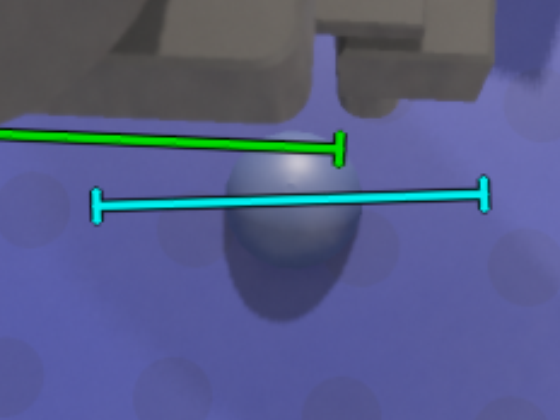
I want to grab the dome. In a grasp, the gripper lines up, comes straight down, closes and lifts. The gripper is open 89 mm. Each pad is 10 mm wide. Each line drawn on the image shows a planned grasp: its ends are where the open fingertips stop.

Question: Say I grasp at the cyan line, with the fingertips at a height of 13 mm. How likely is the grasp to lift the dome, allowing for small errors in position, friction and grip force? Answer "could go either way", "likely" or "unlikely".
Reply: unlikely
